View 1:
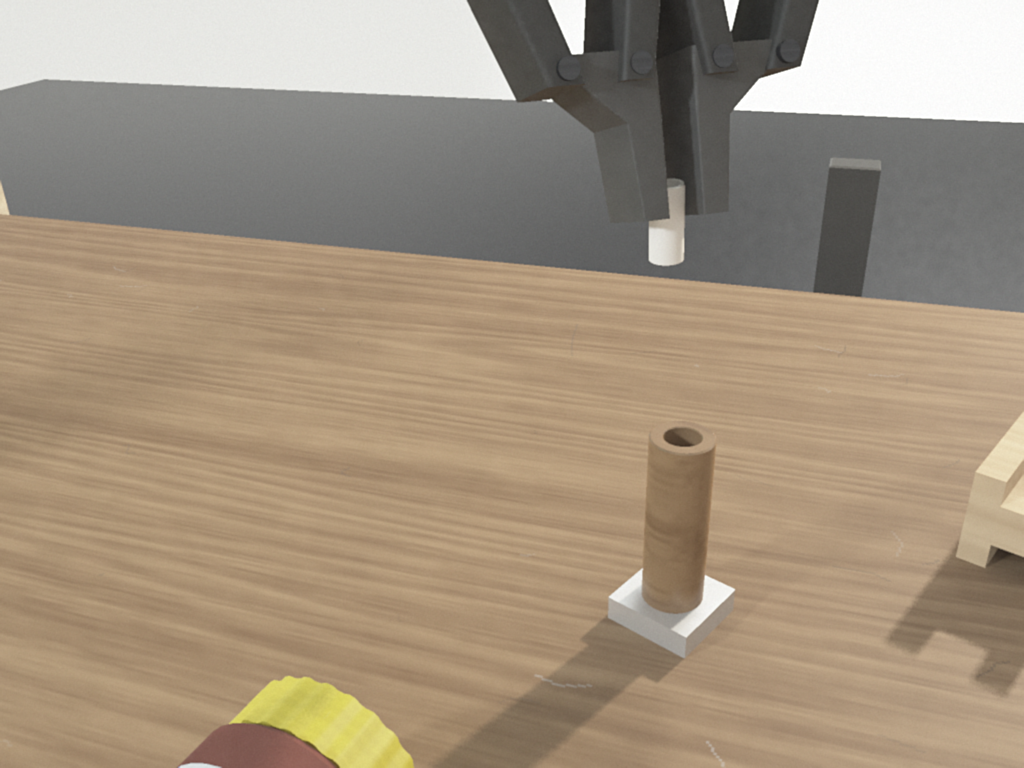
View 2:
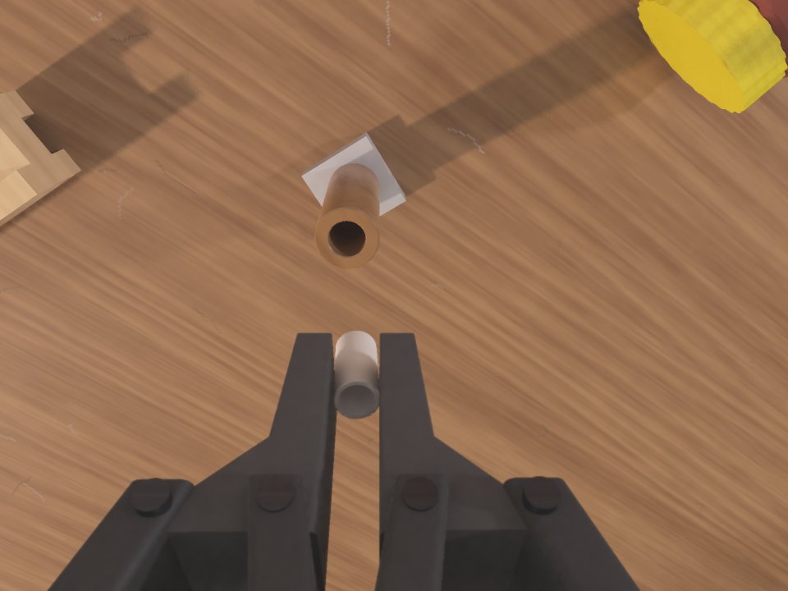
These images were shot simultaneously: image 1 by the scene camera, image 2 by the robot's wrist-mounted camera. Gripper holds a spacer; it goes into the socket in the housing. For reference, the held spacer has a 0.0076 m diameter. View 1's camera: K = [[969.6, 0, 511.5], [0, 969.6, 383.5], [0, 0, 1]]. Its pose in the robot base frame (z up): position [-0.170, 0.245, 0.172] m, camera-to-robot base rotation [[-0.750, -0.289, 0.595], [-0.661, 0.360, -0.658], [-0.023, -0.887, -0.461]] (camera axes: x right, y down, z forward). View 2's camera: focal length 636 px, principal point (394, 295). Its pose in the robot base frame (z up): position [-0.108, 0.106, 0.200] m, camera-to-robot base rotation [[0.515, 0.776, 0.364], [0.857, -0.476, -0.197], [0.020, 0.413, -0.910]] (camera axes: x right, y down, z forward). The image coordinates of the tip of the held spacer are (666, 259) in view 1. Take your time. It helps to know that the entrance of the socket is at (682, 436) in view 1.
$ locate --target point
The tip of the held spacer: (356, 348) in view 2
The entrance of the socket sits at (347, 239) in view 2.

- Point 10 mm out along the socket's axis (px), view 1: (685, 399)
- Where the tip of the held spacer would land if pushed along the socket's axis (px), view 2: (361, 264)

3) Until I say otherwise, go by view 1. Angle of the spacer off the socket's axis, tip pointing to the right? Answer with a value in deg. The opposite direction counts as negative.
+2
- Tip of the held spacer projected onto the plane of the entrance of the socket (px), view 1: (657, 426)

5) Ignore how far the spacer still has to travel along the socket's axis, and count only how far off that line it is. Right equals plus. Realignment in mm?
6.1 mm

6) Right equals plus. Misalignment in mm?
-6.1 mm
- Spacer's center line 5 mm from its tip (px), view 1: (666, 237)

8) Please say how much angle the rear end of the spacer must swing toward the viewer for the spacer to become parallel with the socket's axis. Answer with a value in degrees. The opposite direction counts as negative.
-1
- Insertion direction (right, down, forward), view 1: [0.02, 0.89, 0.46]
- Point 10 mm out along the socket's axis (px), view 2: (345, 253)

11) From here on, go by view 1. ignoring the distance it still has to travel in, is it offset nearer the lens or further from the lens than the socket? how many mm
further from the lens, 4.2 mm

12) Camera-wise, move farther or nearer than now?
Nearer
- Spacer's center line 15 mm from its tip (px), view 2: (357, 393)
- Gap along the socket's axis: 42.6 mm
